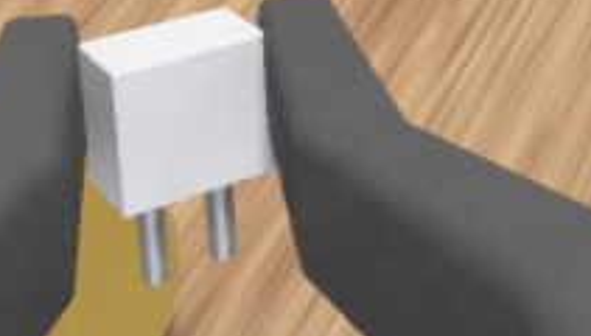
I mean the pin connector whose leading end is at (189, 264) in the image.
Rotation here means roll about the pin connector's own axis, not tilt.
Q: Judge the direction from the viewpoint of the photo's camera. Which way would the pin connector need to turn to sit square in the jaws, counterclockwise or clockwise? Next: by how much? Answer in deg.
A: 24.0° clockwise
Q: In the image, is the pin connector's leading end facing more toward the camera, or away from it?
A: Away
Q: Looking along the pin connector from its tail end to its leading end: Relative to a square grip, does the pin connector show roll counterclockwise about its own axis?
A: Yes
